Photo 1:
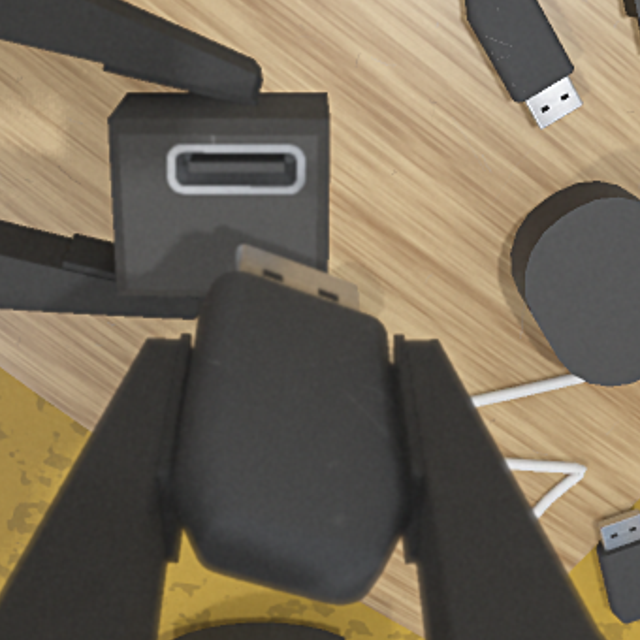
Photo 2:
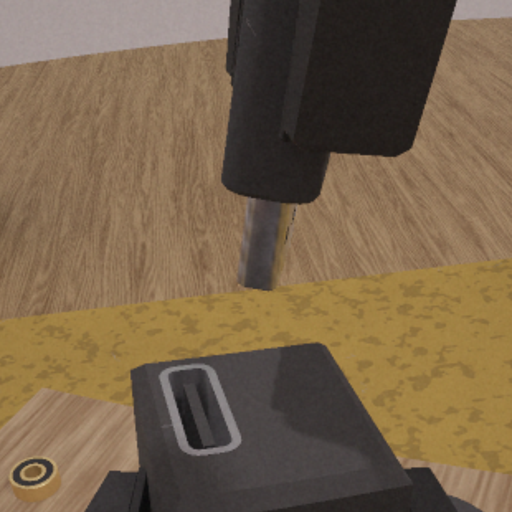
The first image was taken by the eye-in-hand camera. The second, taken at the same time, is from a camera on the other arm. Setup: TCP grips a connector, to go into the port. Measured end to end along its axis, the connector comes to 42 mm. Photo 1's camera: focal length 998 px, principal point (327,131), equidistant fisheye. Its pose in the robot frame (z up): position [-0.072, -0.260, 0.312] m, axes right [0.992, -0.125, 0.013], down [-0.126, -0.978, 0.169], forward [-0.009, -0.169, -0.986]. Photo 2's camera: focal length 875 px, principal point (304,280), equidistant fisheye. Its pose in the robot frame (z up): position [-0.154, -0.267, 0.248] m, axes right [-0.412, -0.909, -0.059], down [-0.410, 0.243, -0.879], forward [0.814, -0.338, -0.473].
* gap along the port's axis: 12.0 mm
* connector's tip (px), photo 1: (293,278)
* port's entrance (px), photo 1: (236,169)
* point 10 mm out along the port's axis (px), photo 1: (230,196)
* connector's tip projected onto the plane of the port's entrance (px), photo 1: (294,238)
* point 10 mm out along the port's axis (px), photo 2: (194,320)
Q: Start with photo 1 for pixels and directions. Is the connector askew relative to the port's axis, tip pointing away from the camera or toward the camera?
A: toward
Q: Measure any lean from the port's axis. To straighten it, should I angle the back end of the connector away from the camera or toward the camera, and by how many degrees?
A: Toward the camera, 8 degrees
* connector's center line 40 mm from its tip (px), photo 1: (290,543)
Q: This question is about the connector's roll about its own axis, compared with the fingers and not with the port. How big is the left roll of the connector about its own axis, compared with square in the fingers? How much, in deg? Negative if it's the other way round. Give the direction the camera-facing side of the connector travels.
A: -22
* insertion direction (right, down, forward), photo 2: [-0.02, 0.90, 0.44]
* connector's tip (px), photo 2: (265,262)
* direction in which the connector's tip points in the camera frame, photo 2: [-0.15, 0.90, 0.40]
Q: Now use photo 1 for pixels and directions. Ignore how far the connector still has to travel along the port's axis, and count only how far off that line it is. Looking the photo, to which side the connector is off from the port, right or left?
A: Right
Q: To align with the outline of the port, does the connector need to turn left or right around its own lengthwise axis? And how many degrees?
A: left, 22 degrees
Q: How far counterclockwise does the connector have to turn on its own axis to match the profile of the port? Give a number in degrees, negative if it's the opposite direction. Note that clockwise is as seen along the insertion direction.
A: 22
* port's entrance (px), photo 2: (198,406)
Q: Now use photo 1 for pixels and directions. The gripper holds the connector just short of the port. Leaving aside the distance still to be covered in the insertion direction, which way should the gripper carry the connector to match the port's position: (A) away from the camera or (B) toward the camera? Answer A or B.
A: B
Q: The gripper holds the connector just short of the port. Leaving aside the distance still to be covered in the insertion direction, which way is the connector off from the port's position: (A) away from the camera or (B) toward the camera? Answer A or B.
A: A
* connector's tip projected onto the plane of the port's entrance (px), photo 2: (264,361)
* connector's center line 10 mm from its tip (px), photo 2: (278,171)
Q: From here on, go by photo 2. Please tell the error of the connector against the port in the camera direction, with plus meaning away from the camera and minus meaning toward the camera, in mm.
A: +8.6 mm
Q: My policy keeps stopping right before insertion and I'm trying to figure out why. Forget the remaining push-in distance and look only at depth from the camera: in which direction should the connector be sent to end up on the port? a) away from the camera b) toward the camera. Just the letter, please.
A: b
